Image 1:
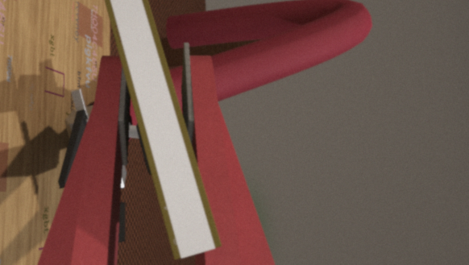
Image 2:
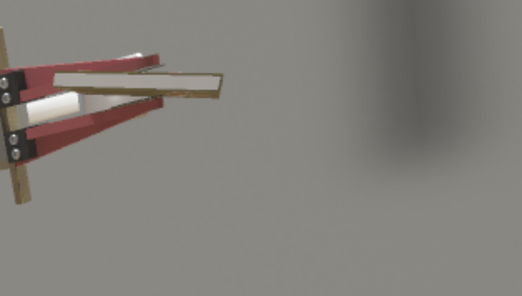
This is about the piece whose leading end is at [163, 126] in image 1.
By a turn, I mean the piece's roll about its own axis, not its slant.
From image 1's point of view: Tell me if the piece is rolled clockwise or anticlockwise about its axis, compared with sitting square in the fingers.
anticlockwise
